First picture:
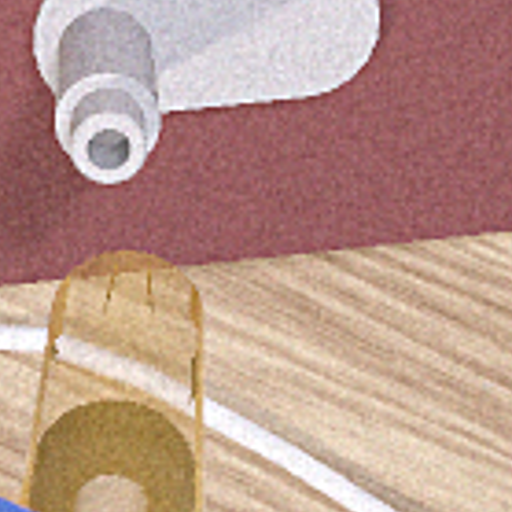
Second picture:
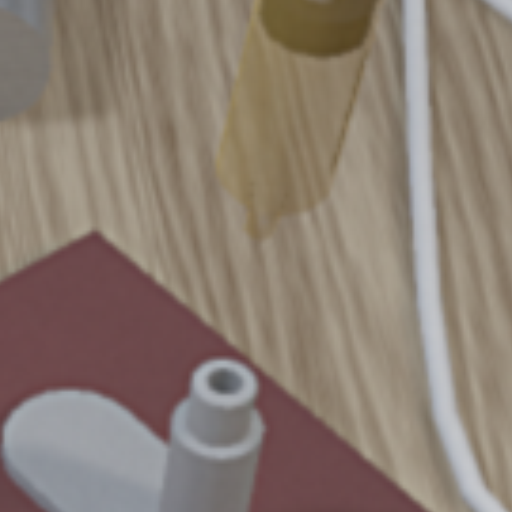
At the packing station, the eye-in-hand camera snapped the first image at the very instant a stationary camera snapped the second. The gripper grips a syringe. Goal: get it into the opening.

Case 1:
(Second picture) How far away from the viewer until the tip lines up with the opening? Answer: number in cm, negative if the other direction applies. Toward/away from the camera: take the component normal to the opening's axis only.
-0.40
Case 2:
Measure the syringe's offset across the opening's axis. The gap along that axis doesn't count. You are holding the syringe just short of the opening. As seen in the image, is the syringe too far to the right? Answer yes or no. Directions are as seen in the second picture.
Yes
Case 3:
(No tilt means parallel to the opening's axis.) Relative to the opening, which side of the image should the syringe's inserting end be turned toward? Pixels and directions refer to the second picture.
Right
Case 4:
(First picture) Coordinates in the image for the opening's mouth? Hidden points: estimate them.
[108, 149]
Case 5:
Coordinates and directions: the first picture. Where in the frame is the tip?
[131, 271]
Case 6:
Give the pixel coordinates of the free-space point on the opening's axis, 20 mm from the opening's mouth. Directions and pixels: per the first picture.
[111, 216]
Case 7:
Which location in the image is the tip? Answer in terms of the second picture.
[259, 229]
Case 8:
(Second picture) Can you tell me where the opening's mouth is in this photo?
[225, 381]
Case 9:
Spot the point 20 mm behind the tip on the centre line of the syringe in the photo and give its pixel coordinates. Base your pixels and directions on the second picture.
[286, 127]
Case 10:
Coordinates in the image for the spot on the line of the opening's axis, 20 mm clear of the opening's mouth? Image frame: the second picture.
[241, 283]
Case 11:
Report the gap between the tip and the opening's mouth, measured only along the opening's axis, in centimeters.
2.71
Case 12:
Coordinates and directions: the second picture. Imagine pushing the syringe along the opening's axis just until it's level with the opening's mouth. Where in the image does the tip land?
[235, 364]
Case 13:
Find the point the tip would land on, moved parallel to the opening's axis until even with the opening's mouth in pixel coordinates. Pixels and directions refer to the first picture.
[125, 175]
